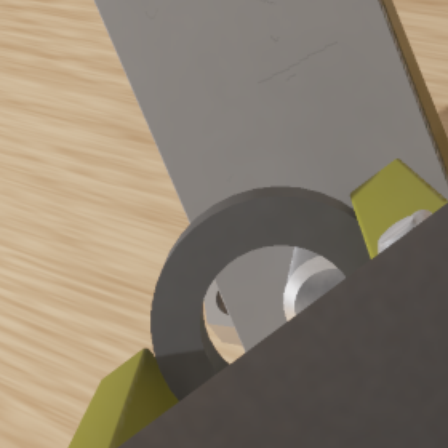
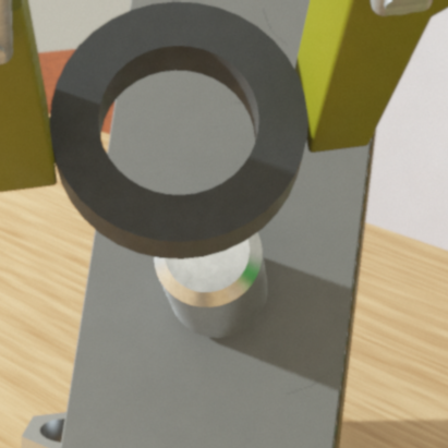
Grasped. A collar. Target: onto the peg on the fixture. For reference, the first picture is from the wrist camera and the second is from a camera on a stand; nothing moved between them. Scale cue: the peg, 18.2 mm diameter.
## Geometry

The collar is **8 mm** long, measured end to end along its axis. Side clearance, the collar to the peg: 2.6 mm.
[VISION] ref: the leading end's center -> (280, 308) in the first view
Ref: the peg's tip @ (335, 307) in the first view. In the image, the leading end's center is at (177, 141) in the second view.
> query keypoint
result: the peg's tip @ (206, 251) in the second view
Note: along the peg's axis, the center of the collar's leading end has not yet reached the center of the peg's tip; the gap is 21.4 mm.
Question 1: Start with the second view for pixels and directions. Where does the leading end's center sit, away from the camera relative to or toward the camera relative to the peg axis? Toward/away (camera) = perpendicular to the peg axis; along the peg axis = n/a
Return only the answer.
away

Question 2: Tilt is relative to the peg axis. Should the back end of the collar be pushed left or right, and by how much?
Left, 7°
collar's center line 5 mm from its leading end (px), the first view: (280, 318)
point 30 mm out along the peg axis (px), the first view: (327, 385)
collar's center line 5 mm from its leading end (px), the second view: (178, 127)
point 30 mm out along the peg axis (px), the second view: (188, 190)
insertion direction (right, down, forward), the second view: [0.13, 0.19, 0.97]
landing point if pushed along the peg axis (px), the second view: (191, 188)
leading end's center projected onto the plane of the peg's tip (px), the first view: (291, 261)

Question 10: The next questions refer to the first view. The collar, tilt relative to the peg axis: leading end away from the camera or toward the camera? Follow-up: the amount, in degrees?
away, 6°

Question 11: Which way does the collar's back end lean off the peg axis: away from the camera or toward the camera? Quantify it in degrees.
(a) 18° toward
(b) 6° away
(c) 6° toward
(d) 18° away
c
